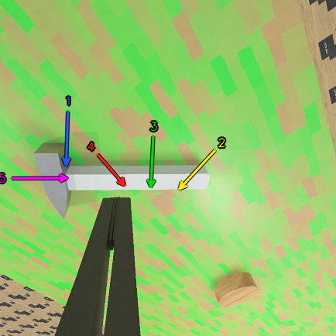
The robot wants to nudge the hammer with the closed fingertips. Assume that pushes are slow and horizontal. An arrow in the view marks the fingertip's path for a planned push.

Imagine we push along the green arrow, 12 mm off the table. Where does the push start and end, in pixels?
From (153, 137) to (150, 186)

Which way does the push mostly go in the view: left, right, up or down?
down

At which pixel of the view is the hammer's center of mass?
(65, 177)

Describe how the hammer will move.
It slides, and turns clockwise by about 15° (seen from above).
